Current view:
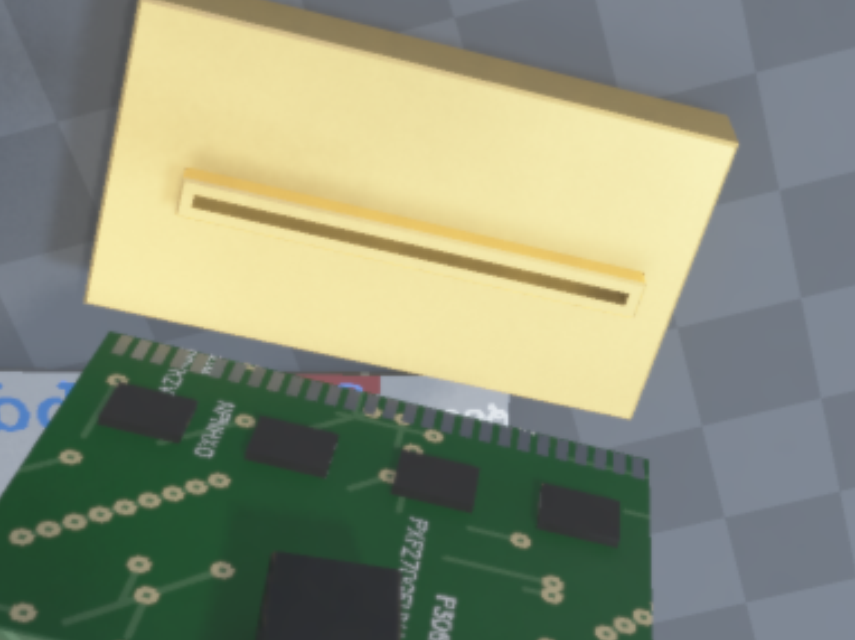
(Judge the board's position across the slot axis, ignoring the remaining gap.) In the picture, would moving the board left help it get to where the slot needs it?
No

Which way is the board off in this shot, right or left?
It's off to the left.

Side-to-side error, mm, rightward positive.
-3.2 mm

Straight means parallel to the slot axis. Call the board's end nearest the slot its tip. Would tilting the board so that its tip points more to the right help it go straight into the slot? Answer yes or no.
no

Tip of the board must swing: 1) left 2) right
1

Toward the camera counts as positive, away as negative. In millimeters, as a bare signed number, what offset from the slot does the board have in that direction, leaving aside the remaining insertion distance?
4.2

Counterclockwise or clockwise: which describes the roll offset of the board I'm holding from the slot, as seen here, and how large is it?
Counterclockwise, 3°.

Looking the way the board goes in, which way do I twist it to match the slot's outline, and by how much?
Clockwise, 3°

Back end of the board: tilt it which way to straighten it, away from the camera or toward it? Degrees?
Away from the camera, 3°
